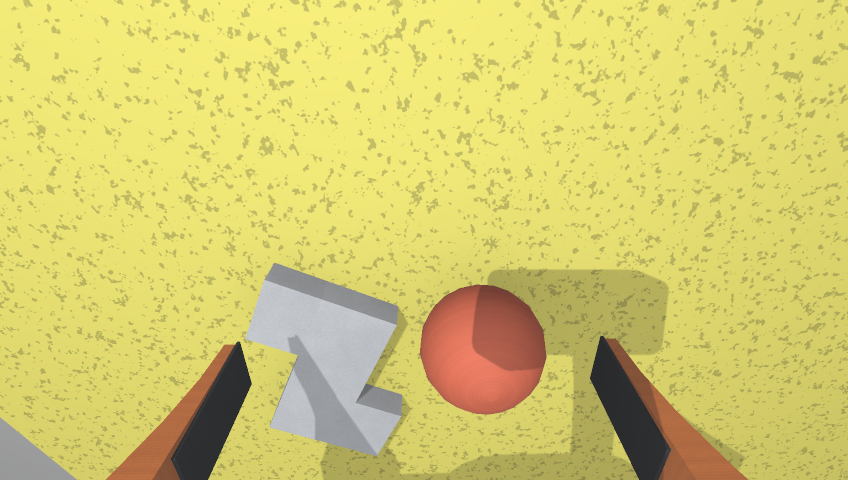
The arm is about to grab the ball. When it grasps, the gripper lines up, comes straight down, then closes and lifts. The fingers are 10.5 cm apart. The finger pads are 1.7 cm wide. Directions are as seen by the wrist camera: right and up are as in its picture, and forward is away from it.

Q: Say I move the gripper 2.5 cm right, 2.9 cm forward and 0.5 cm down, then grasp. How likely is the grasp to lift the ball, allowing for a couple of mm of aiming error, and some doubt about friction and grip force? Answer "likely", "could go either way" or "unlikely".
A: likely
